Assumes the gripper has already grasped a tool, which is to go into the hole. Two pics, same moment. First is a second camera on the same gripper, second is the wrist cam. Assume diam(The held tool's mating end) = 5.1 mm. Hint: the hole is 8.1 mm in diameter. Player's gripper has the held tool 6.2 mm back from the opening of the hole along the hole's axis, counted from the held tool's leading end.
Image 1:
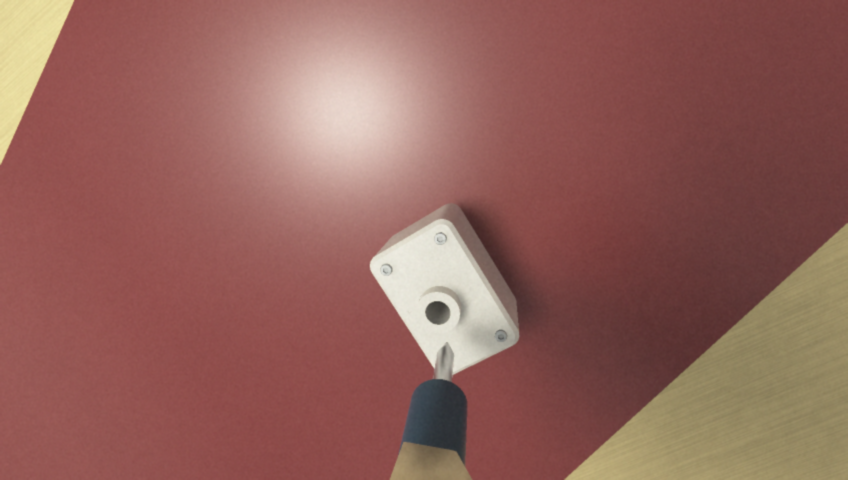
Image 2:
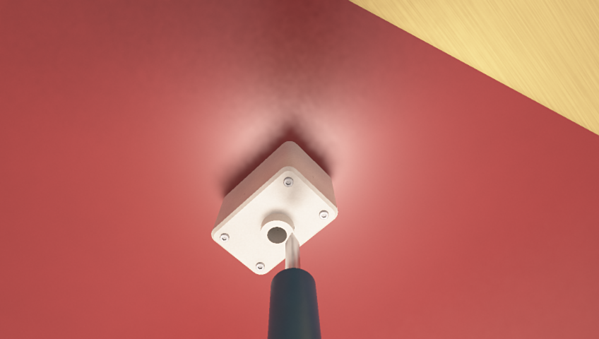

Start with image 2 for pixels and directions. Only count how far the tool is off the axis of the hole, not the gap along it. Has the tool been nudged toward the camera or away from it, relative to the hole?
Toward it
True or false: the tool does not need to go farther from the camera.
False
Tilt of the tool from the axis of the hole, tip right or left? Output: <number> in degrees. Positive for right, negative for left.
-1
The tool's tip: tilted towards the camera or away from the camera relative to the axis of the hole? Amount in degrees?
away, 3°
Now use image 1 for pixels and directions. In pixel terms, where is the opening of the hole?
(437, 312)
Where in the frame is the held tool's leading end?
(447, 342)
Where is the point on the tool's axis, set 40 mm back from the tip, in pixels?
(436, 425)
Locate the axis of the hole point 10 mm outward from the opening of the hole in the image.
(433, 325)
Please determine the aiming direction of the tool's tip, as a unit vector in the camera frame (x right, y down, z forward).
[0.11, -0.27, 0.96]
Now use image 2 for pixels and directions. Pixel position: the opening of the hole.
(277, 235)
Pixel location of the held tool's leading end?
(292, 233)
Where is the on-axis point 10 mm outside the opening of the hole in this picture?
(275, 250)
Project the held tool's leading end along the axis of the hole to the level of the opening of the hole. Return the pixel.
(292, 224)
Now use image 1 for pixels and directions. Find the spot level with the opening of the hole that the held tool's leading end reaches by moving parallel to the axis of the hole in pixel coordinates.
(449, 334)
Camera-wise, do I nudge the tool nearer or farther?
nearer
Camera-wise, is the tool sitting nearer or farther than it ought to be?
farther
